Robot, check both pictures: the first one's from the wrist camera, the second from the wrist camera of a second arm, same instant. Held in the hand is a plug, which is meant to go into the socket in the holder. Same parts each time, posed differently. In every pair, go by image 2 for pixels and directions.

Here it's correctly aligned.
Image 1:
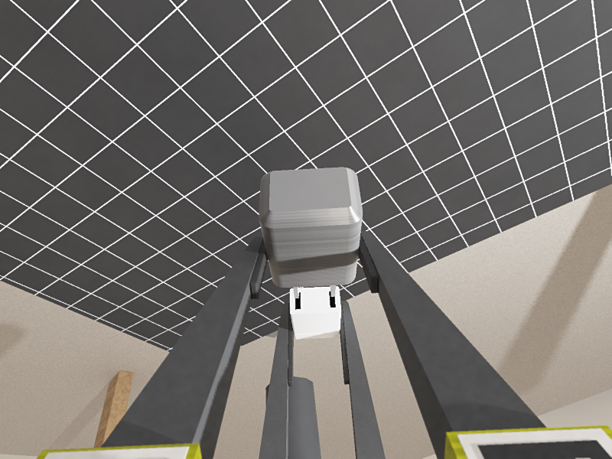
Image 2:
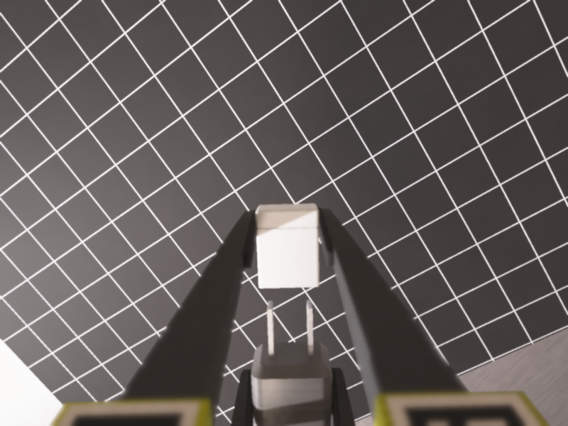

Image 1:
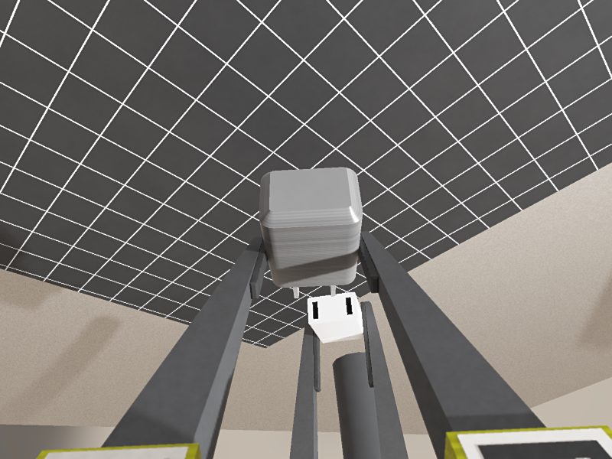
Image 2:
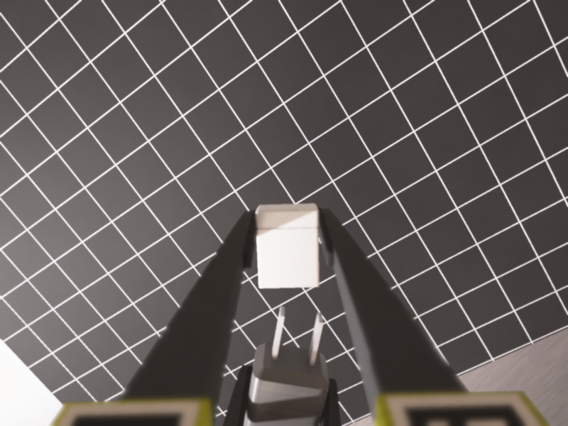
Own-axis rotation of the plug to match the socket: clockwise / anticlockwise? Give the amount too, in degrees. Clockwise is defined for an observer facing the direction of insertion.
0°
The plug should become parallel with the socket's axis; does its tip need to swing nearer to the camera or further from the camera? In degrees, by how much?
Further, 4°
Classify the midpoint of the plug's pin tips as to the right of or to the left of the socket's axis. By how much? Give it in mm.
Right, 3.8 mm
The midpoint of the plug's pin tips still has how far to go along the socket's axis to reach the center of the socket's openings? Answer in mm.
12.4 mm

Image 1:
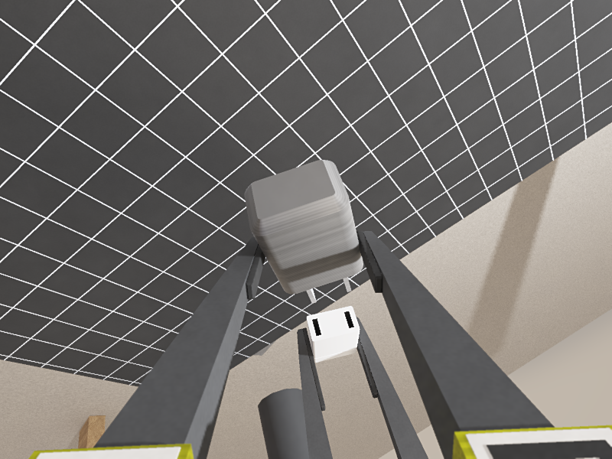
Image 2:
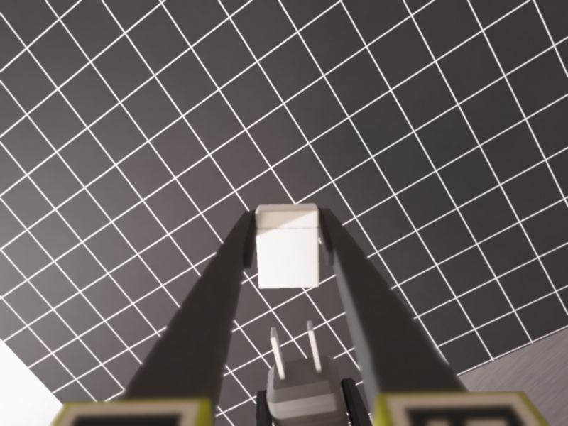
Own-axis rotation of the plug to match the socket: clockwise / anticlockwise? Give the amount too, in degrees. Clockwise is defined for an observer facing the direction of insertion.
0°
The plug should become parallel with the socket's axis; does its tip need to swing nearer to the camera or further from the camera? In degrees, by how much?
Further, 3°
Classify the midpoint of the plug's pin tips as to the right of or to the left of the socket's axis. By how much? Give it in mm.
Right, 0.2 mm
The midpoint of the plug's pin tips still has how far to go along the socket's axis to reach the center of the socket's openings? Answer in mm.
18.5 mm

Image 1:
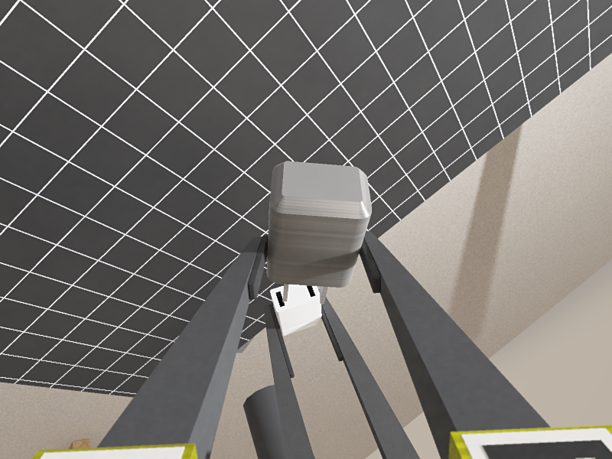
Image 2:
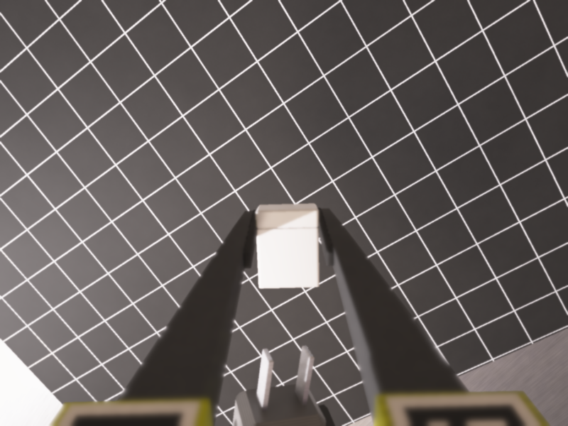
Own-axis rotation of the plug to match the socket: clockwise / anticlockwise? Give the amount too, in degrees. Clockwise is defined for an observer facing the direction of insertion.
Anticlockwise, 19°
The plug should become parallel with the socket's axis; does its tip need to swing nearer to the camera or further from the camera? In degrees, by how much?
Further, 3°
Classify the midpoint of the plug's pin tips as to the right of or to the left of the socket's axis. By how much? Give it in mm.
Left, 0.8 mm
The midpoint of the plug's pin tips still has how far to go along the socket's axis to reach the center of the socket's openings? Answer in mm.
18.1 mm
